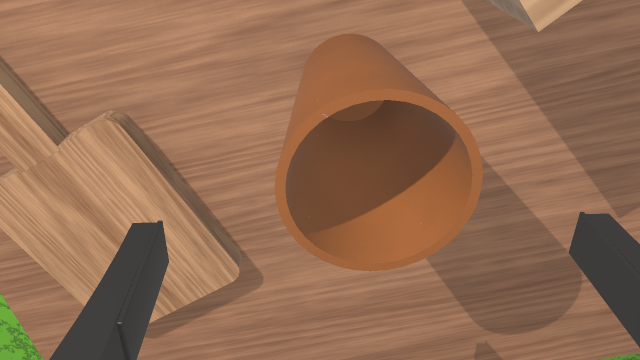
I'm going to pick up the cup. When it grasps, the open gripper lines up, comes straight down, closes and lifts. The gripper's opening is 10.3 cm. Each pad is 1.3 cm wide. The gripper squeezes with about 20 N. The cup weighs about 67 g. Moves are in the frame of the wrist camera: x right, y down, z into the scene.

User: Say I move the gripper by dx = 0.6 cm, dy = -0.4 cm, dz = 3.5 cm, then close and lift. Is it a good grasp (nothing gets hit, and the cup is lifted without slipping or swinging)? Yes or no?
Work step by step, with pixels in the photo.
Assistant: Open fingertips: [218, 214] and [541, 208]
Their height above the table: 12.1 cm
Way in: clear.
Between the pads: nothing. They close 1.0 cm short of it.
Answer: No
